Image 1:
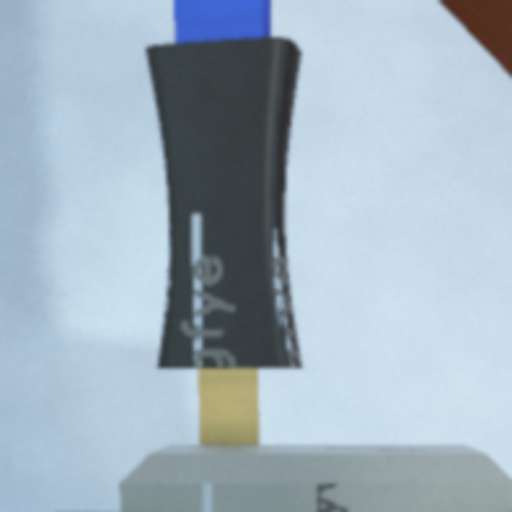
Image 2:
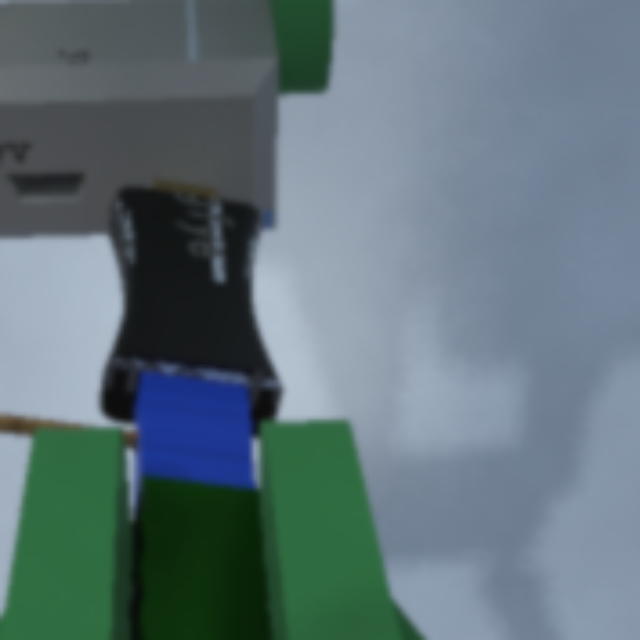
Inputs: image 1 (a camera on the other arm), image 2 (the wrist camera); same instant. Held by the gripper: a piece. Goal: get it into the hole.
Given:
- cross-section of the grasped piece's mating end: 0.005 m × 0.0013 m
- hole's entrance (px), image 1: (361, 447)
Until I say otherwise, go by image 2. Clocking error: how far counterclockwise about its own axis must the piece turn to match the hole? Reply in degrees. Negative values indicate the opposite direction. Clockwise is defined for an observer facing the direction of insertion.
+11
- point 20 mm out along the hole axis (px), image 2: (32, 320)
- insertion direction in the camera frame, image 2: [-0.03, -0.67, 0.74]
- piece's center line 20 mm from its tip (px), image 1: (226, 179)
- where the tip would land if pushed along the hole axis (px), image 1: (231, 447)
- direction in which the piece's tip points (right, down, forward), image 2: [-0.03, -0.67, 0.74]
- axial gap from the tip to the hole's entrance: 0.2 mm
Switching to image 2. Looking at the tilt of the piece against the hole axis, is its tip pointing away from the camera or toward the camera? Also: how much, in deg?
0 deg
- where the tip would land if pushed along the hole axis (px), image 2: (183, 190)
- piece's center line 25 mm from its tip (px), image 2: (189, 364)
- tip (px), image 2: (183, 190)
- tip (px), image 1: (231, 445)
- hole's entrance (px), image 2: (48, 187)
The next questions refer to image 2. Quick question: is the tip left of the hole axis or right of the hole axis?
right
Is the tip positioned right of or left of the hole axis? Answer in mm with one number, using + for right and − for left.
+10.6
